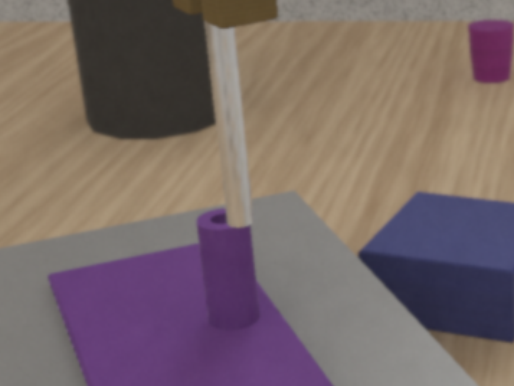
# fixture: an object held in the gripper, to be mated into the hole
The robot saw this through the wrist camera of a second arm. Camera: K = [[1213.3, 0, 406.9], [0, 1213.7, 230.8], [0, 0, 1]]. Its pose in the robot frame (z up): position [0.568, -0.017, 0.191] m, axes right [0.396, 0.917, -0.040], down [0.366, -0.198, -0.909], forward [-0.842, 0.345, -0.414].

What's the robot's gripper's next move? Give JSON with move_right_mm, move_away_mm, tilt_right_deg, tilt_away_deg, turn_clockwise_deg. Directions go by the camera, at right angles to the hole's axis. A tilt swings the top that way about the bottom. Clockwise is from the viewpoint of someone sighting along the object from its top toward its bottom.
{"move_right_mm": -4.0, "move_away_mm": 20.4, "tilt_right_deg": 0, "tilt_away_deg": 0, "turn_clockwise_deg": 0}
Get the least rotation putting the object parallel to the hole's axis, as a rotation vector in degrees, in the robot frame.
[0, 0, 0]
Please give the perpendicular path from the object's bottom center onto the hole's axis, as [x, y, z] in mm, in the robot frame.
[-20.8, 0.8, 0.0]
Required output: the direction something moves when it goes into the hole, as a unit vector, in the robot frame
[0.00, 0.00, -1.00]
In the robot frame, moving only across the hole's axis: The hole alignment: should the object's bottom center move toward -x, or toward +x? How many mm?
-x, 20.8 mm
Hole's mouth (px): (223, 218)
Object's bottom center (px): (240, 221)
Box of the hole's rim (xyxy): [210, 213, 235, 223]
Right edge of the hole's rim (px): (235, 217)
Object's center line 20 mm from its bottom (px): (231, 139)
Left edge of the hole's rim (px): (210, 219)
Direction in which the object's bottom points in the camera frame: [0.04, 0.91, 0.41]
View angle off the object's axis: 66.6°
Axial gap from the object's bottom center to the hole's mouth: 7.5 mm
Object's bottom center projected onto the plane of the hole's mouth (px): (243, 251)
